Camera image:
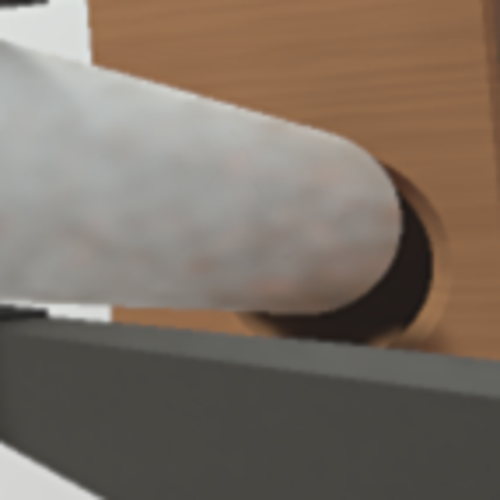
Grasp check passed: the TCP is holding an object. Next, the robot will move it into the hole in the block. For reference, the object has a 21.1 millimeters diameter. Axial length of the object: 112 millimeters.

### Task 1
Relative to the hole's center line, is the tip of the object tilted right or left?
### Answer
right

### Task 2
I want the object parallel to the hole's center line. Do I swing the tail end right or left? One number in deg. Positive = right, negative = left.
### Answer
11

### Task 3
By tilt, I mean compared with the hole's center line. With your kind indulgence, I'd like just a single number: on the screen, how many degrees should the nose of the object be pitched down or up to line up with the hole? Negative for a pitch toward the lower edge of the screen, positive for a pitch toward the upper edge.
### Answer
+5°

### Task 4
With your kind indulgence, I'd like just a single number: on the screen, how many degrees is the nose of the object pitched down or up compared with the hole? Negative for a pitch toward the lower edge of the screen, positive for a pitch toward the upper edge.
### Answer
-5°

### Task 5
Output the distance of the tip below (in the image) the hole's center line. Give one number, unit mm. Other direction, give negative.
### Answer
-5.4

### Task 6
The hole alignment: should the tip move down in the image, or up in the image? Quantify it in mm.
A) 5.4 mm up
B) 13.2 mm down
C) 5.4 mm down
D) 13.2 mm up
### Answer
C

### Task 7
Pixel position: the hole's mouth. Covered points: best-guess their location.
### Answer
(318,262)

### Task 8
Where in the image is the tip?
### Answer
(300,221)

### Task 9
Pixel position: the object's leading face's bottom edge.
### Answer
(297,312)

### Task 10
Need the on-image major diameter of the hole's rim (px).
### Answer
221

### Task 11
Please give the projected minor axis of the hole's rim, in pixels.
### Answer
198

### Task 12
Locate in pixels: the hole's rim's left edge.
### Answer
(212,258)

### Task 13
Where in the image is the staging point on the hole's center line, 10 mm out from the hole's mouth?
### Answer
(304,268)

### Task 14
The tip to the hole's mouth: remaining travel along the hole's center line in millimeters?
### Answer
Can't tell exactly when looking along the axis: probably 0 to 18 mm. A look from the side would help.

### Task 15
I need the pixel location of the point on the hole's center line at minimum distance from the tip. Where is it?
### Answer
(304,268)

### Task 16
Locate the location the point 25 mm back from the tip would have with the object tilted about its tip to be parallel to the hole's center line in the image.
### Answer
(259,231)

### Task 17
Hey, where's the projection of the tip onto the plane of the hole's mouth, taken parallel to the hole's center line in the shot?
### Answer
(314,218)
